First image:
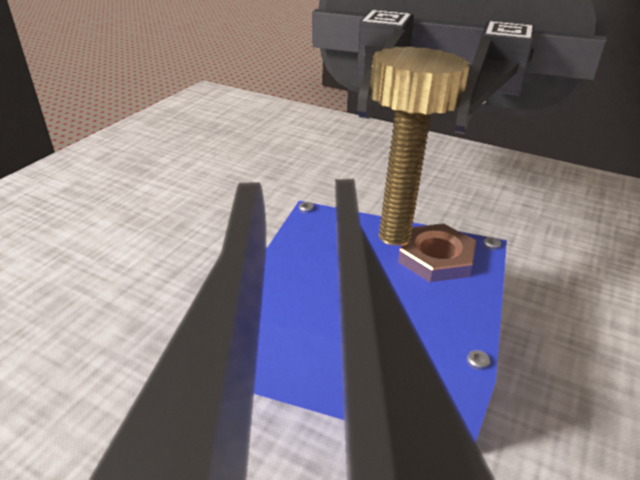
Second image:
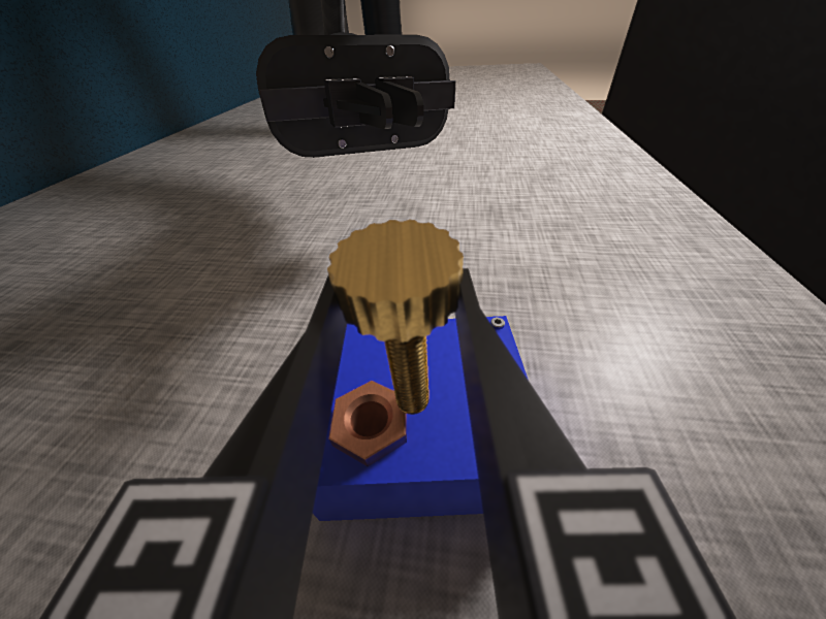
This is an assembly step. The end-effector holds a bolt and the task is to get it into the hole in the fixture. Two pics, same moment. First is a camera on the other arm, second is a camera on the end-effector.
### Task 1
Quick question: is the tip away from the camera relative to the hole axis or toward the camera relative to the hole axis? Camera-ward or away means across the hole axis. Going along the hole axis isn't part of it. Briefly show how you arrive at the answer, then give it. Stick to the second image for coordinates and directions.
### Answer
The second image: tip at (412, 399), hole at (368, 415)
The first image: tip at (394, 237), hole at (438, 244)
Let g be the gap along the axis, d the offset away from the second image's camera, and s the offset to the right in the second image
s ≈ 16.4 mm
In the second image it looks 0.2 mm out along the axis: 0.5 g + 0.86 d - 0.12 s = 0.2
In the first image it looks -0.4 mm out along the axis: 0.81 g - 0.58 d - 0.08 s = -0.4
Solving: g = 2.1 mm, d = 1.3 mm
So: Away

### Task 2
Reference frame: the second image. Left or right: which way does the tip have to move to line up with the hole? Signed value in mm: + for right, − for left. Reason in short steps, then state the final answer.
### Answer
Tip at (412, 399), hole at (368, 415)
Gap along the axis ≈ 2.1 mm
Pushed straight in, it lands at (413, 402)
Its miss has a component of 46.1 px right
Scale that way ≈ 2.82 px/mm
Offset = 46.1 / 2.82 = 16.3 mm
So: -16.3

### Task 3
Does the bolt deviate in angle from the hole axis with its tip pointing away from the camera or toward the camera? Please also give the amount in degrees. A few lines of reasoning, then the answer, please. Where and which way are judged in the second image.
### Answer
If it were straight, the bolt would be seen about 31° from end-on
It's seen about 28° from end-on
Its top leans 31 - 28 = 3° toward the camera, so its tip points away from the camera
So: Away, 3°
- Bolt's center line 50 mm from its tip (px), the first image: (414, 105)
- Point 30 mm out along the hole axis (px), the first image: (451, 172)
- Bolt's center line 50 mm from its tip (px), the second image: (400, 301)
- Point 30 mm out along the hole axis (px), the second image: (354, 363)
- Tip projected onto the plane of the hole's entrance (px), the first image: (393, 242)
